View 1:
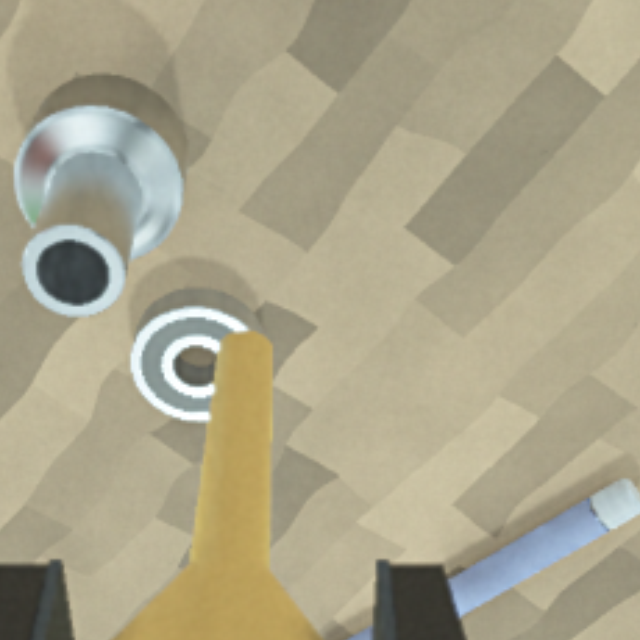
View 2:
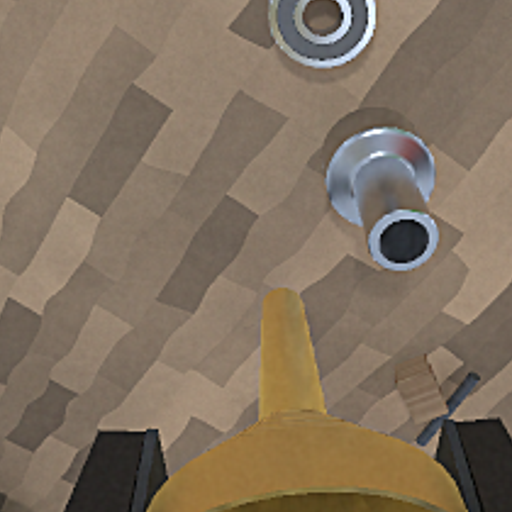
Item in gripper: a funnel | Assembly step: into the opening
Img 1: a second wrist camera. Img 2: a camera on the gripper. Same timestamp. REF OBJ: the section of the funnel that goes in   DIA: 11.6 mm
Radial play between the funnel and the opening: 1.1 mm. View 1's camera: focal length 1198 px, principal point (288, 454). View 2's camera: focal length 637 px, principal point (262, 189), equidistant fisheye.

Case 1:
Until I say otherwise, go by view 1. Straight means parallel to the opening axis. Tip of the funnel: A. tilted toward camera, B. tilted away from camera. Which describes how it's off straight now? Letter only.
A
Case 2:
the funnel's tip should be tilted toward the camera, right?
no
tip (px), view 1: (245, 350)
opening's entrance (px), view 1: (73, 273)
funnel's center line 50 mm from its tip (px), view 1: (227, 593)
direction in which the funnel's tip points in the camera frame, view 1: [0.03, -0.74, 0.68]
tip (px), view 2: (282, 306)
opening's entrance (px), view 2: (404, 241)
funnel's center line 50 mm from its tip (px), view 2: (295, 447)
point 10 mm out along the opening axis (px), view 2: (411, 262)
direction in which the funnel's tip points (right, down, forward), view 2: [-0.01, -0.28, 0.96]
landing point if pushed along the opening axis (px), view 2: (280, 244)
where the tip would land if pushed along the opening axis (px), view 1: (249, 274)
